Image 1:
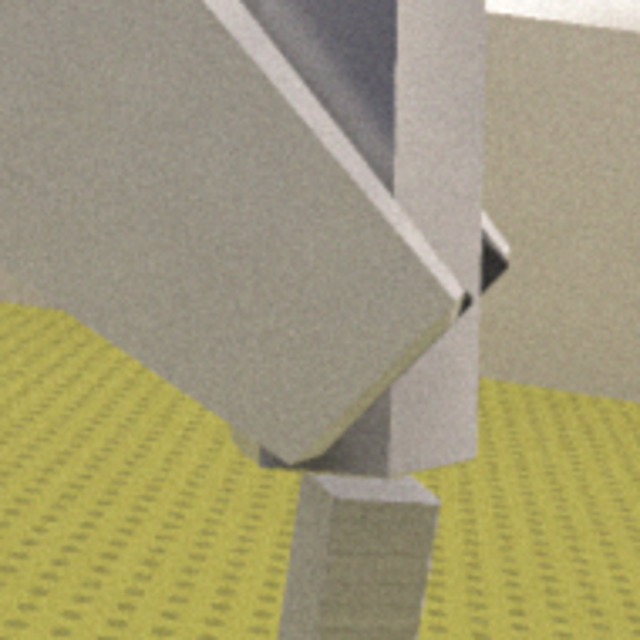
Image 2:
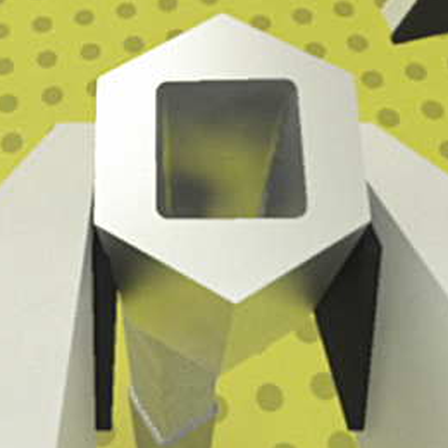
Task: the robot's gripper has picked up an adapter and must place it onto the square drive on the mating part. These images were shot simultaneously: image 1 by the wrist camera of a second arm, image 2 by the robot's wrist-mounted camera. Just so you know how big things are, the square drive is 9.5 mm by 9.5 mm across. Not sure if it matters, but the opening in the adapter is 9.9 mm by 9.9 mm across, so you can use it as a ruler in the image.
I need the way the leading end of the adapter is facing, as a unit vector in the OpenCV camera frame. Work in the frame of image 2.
[0.05, 0.47, 0.88]
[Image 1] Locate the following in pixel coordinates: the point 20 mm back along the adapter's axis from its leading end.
(354, 206)
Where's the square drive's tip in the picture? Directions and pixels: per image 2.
(172, 273)
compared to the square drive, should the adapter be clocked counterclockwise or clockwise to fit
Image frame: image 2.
counterclockwise
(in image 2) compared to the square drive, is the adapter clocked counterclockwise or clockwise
clockwise
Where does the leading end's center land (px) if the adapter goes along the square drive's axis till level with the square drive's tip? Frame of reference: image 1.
(344, 492)
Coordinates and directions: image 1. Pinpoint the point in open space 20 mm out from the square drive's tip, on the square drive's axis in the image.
(408, 250)
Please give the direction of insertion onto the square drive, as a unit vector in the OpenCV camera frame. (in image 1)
[-0.14, 0.97, 0.19]
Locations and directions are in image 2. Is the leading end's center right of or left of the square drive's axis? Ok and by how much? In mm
5 mm right
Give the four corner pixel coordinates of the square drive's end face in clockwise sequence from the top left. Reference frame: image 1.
(301, 462), (402, 468), (444, 503), (336, 498)
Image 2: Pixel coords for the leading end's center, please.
(215, 272)
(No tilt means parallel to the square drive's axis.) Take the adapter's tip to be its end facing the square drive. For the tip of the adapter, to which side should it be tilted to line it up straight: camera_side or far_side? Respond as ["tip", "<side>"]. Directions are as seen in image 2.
["tip", "camera_side"]
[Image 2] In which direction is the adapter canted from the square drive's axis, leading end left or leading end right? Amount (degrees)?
1° right
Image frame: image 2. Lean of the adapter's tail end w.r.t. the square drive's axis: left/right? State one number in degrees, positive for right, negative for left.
-1
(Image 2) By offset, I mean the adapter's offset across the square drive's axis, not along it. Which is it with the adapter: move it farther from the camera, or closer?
Move it farther from the camera, 1 mm.
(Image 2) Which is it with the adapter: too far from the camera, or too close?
Too close to the camera, 1 mm.
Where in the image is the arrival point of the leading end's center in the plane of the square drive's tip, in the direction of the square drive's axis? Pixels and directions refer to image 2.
(214, 284)
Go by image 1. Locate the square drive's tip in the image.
(370, 482)
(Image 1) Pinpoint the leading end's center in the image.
(350, 452)
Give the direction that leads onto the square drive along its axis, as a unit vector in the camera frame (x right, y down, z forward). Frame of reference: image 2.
[0.03, 0.60, 0.80]
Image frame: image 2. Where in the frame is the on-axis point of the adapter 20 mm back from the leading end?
(220, 219)
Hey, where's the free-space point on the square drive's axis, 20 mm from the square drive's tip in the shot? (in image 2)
(172, 191)
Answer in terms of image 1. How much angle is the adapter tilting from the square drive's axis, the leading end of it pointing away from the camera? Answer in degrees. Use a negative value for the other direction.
-3
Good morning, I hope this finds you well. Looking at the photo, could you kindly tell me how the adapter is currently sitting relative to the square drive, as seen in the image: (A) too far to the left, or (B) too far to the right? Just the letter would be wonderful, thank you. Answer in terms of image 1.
A
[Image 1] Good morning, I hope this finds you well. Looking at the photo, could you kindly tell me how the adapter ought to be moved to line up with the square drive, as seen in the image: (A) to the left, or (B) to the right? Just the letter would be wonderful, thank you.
B
